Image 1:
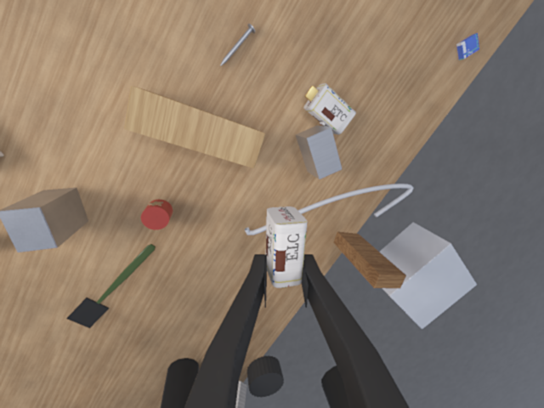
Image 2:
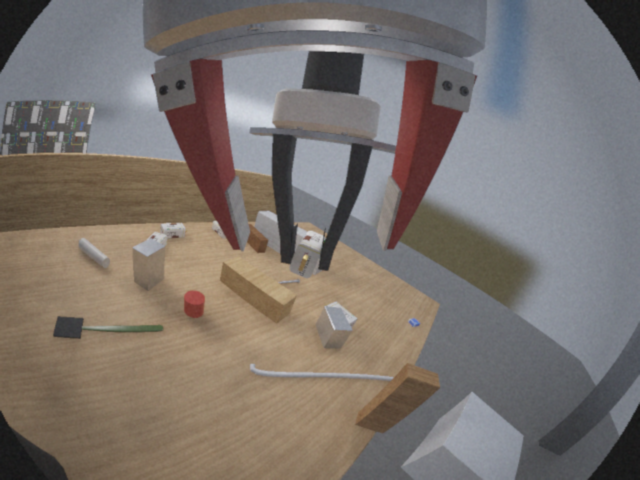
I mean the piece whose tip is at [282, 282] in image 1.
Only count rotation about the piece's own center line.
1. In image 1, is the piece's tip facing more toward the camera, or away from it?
away
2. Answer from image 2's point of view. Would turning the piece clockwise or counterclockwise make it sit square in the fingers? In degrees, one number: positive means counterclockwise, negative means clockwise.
+14
